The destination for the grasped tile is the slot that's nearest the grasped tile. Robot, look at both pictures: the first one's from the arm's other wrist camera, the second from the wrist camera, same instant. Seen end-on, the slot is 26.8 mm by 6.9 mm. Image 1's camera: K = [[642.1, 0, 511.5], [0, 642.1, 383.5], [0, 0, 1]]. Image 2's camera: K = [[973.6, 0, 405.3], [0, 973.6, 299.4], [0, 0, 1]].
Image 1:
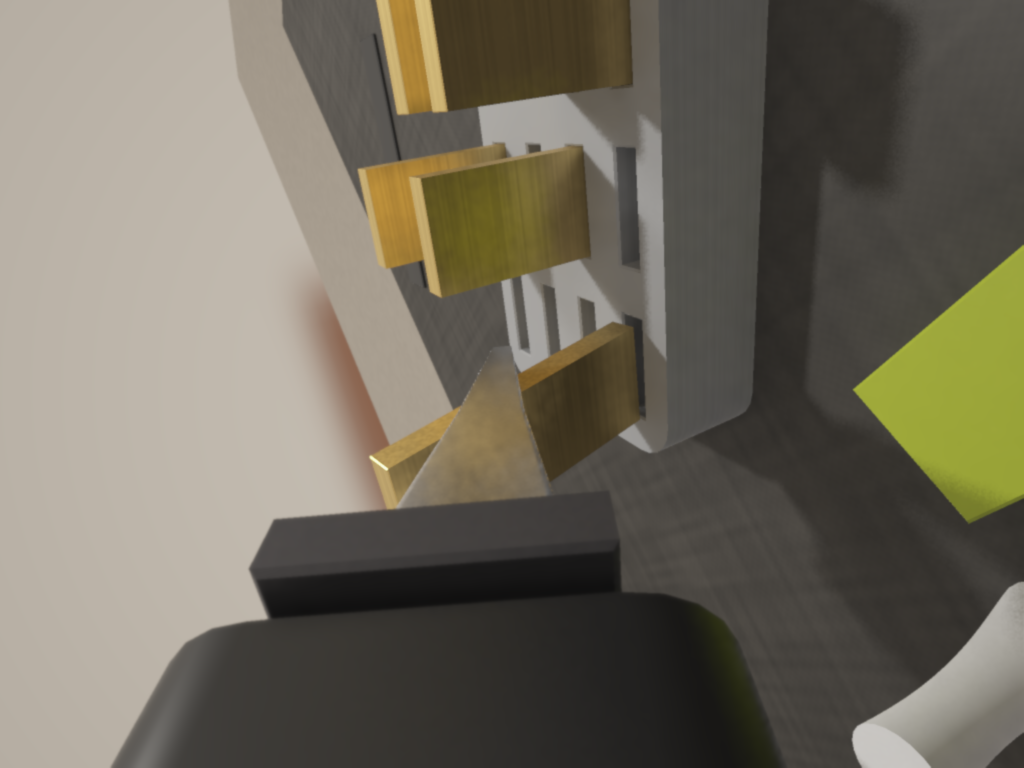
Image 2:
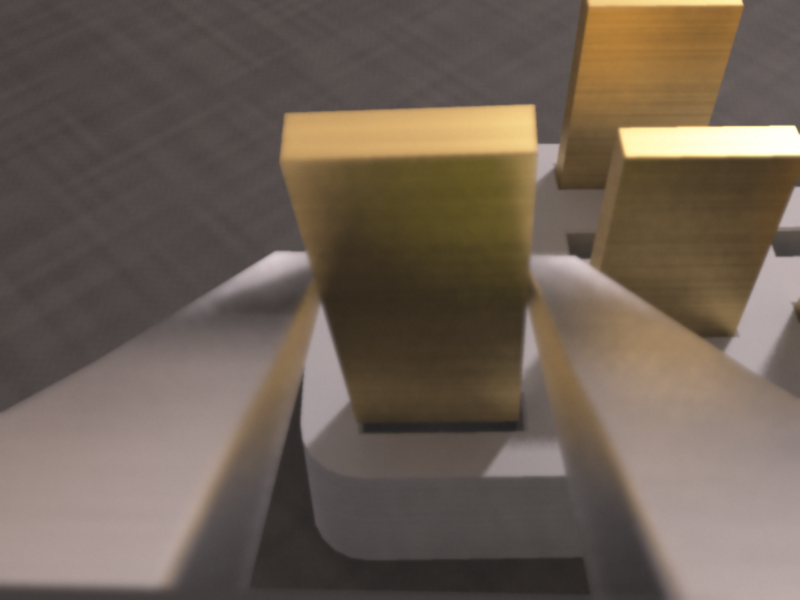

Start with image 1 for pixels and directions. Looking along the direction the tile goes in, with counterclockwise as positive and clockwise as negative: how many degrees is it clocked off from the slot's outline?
-2°
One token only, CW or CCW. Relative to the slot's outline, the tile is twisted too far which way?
CW
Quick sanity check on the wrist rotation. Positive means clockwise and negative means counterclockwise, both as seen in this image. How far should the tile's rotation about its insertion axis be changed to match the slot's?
-2°
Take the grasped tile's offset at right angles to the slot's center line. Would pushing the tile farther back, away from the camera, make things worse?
Yes
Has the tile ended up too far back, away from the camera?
Yes
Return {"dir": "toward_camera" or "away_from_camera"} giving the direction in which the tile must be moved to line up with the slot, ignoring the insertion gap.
{"dir": "toward_camera"}
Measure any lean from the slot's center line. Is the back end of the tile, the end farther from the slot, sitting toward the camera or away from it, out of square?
Toward the camera
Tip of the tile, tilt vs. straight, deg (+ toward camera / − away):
-7°
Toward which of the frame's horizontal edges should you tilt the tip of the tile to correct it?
Toward the bottom edge
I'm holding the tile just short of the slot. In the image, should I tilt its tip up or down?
Down
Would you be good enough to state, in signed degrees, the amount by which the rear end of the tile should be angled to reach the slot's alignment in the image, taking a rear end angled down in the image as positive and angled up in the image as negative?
-9°
